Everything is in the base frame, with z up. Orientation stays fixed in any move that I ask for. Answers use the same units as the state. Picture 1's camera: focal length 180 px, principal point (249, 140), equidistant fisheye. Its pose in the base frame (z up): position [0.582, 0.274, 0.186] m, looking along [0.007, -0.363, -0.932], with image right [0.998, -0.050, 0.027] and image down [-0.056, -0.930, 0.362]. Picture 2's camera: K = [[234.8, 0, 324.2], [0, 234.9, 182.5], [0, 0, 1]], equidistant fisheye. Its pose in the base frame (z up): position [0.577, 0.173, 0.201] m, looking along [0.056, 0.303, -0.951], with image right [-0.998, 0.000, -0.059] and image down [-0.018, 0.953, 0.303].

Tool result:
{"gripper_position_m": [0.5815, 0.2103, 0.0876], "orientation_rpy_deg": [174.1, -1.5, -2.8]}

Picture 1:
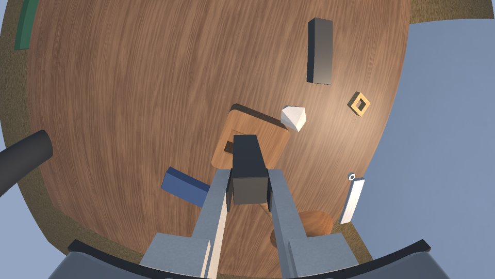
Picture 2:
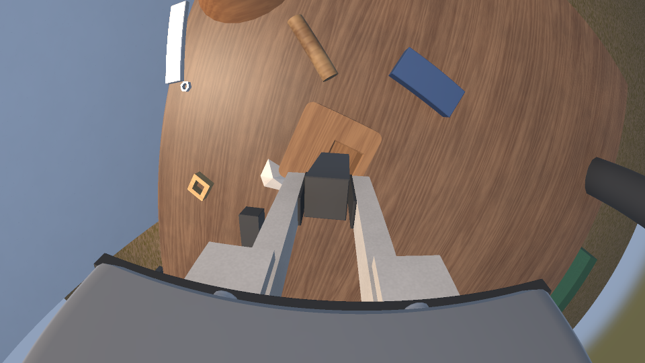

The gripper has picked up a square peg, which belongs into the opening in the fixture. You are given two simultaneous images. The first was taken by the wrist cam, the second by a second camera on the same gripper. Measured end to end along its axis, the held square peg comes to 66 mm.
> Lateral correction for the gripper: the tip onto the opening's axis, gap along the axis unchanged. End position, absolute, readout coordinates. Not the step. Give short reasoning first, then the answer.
Now at [0.5815, 0.2103, 0.0876]
Move by [-0.0058, -0.0024, 0.0000]
x: 0.5815 - 0.0058 = 0.5757
y: 0.2103 - 0.0024 = 0.2079
z: 0.0876 + 0.0000 = 0.0876
Answer: [0.5757, 0.2079, 0.0876]
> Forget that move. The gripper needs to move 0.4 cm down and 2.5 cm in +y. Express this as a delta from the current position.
[0.0000, 0.0250, -0.0040]
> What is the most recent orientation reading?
[174.1, -1.5, -2.8]
